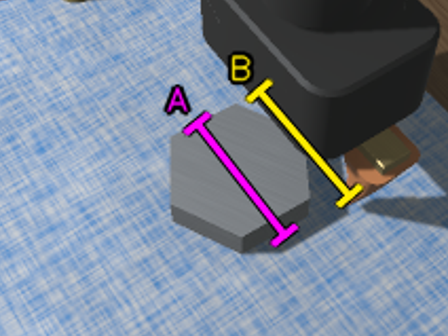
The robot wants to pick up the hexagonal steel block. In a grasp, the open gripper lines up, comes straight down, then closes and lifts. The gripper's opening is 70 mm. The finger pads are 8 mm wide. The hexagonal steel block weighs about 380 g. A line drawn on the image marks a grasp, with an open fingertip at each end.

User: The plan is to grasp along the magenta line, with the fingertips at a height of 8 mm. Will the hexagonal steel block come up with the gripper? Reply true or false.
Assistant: true
